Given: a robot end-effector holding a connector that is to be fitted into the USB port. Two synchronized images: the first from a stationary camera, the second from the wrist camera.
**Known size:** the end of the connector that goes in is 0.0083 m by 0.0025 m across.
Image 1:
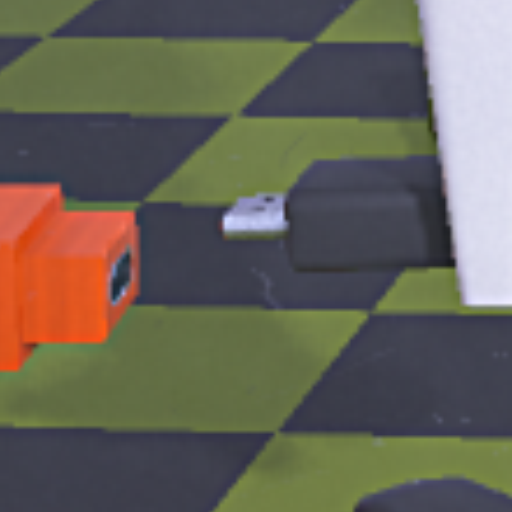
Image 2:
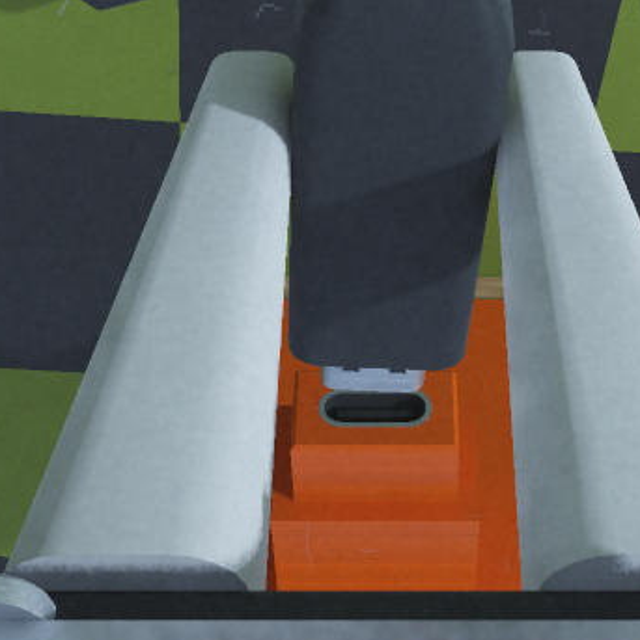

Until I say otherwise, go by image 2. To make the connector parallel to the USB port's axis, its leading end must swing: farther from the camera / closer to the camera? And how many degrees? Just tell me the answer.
3° closer
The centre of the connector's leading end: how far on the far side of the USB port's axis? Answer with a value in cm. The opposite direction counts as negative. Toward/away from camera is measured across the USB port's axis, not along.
-0.57
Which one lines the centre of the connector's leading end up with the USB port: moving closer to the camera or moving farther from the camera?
Farther
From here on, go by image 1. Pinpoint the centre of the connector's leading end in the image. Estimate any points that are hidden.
x=232, y=218
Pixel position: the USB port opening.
x=121, y=275
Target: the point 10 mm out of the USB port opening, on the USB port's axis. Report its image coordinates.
x=222, y=275
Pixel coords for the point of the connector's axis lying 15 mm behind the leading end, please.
x=381, y=213
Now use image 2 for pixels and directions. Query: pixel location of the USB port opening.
x=375, y=407
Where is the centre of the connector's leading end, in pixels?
x=372, y=379
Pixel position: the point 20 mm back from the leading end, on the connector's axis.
x=386, y=214
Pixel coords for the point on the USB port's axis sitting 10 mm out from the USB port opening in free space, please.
x=374, y=334
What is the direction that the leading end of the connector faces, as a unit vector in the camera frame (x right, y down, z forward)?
[-0.06, 0.68, 0.73]
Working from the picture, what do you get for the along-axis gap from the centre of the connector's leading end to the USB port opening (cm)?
1.11
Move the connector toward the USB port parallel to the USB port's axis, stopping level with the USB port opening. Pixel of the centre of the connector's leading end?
x=373, y=461
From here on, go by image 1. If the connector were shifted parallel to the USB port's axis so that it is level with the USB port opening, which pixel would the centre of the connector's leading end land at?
x=119, y=218
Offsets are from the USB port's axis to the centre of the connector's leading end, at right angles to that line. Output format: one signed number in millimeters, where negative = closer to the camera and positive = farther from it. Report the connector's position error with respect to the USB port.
-1.6
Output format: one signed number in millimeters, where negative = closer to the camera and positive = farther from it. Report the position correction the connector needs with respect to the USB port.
1.6
